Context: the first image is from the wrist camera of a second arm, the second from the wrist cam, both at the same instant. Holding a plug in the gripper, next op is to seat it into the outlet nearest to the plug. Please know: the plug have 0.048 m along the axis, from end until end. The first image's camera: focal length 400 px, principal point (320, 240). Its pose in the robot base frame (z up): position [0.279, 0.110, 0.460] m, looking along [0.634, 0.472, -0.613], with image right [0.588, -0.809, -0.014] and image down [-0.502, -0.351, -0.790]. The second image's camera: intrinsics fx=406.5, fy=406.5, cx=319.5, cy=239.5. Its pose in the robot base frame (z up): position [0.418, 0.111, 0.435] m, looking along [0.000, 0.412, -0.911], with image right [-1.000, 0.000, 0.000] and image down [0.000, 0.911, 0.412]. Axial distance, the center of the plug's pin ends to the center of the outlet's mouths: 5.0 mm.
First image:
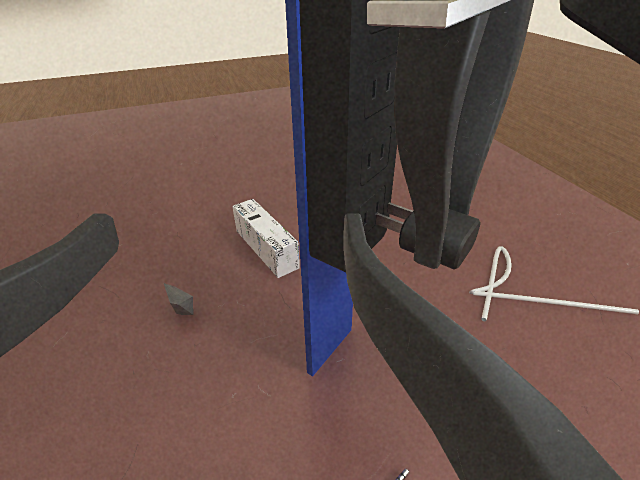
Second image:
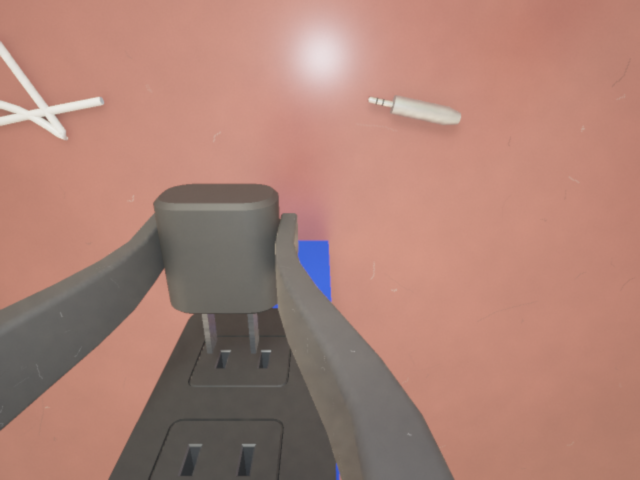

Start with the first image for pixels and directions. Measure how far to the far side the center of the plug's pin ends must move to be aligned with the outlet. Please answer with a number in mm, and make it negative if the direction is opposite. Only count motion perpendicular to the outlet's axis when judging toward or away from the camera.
-1.5
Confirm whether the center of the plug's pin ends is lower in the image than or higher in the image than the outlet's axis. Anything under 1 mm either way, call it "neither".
higher
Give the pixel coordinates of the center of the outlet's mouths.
(371, 213)
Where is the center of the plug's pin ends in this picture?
(382, 212)
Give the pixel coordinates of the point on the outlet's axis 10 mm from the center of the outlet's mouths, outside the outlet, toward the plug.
(388, 219)
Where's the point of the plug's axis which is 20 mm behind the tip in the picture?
(415, 225)
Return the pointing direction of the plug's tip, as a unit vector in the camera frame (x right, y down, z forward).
[-0.81, -0.36, 0.47]
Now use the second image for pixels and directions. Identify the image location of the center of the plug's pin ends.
(233, 347)
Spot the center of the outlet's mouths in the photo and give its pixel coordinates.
(243, 359)
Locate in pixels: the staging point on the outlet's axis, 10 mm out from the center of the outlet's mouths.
(241, 332)
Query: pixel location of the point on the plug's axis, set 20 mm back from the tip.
(227, 289)
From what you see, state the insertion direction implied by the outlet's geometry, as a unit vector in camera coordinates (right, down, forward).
[0.00, 0.91, 0.41]
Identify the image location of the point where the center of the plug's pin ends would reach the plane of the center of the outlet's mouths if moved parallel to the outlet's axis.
(235, 360)
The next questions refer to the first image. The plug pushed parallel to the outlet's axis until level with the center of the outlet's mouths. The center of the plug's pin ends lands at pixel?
(374, 209)
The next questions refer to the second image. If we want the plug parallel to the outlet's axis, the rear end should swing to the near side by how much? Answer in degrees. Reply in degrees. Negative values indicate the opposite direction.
0
